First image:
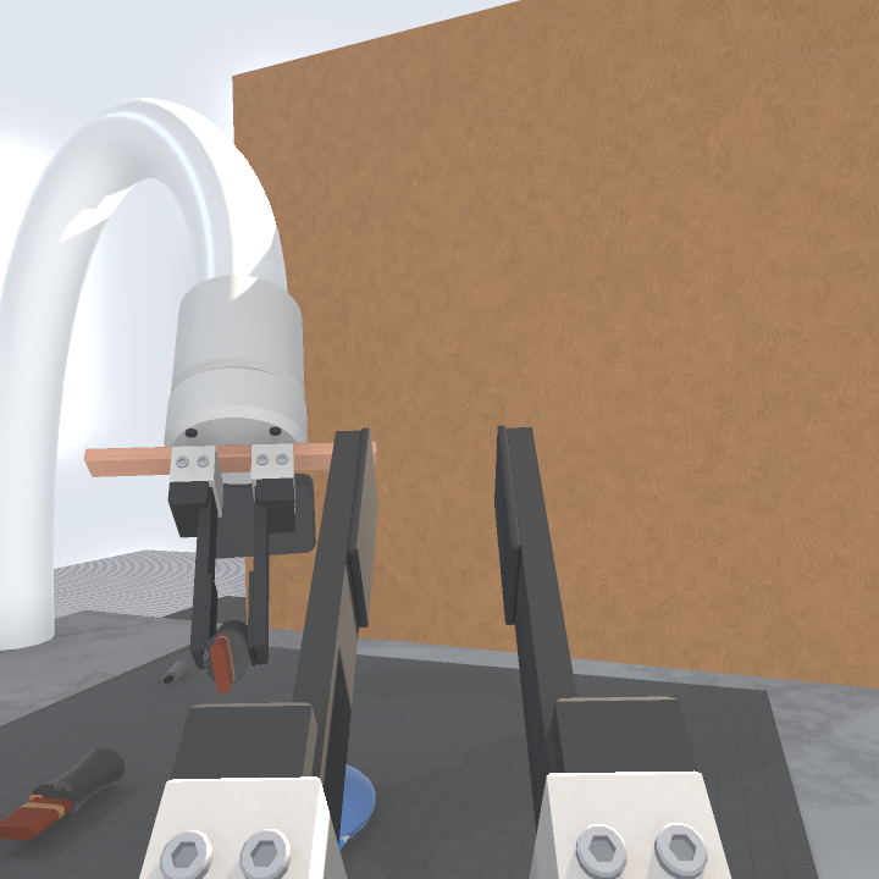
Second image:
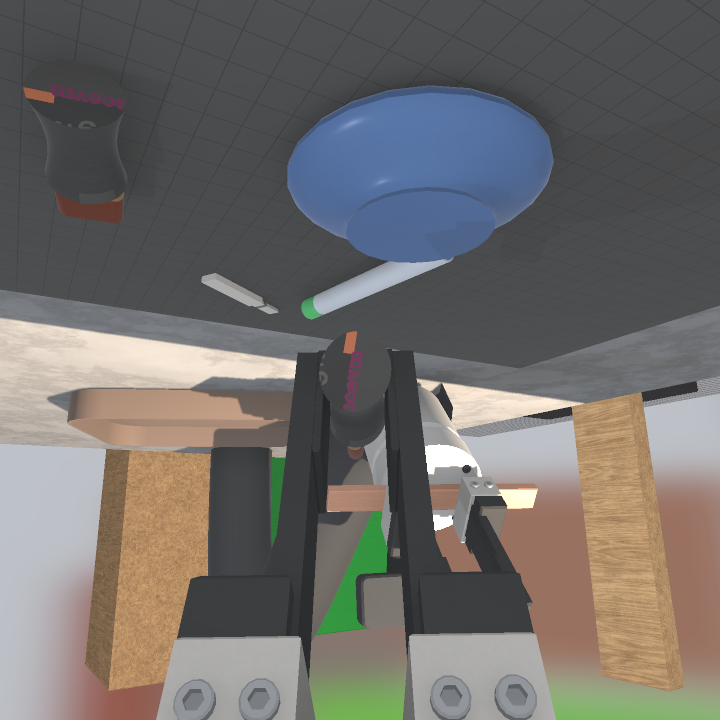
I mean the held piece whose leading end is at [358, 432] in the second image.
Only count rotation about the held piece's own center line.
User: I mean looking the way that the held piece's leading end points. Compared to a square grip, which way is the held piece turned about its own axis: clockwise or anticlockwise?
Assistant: clockwise
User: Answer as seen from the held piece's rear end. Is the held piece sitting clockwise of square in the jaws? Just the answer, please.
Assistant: yes
